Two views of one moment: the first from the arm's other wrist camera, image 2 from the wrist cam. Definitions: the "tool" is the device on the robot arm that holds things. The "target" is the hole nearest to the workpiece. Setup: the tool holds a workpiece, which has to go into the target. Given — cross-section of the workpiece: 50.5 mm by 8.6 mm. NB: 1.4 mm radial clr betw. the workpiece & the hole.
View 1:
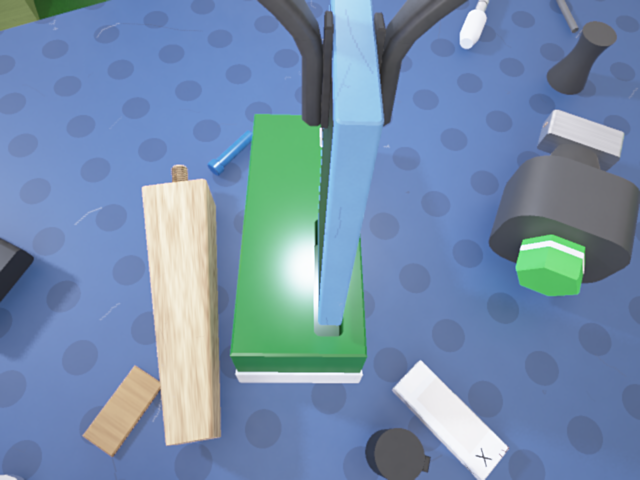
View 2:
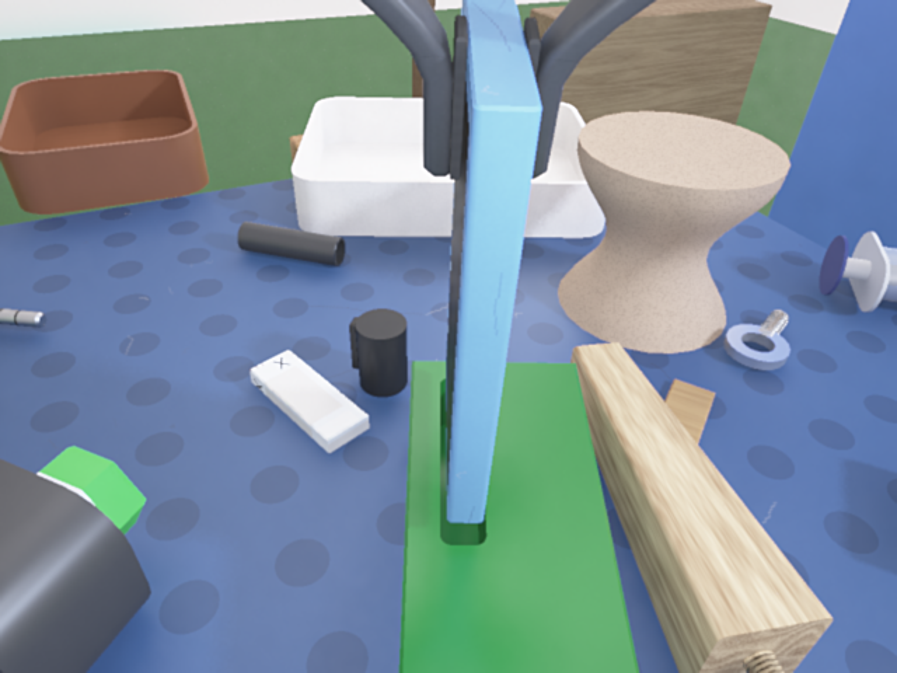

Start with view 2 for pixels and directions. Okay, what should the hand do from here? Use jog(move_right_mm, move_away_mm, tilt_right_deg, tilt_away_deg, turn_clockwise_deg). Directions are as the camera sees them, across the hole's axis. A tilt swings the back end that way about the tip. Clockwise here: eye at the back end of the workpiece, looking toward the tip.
jog(0.0, 0.0, 0, 0, 0)
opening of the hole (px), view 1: [328, 273]
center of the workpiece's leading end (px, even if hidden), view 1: [329, 264]
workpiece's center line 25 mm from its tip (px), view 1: [332, 230]
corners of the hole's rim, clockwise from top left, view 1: [314, 218], [340, 219], [343, 336], [313, 336]
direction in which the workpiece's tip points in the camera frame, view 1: [-0.03, 0.51, 0.86]
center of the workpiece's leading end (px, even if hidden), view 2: [462, 435]
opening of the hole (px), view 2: [461, 452]
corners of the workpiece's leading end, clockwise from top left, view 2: [447, 364], [473, 365], [481, 521], [448, 521]
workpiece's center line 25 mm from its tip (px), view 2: [467, 371]
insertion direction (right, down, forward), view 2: [-0.03, 0.71, 0.71]
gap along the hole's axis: 7.9 mm
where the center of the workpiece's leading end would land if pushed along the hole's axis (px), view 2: [461, 452]
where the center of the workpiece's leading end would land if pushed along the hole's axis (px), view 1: [328, 273]

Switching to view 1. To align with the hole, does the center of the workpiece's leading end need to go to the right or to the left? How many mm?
0.0 mm
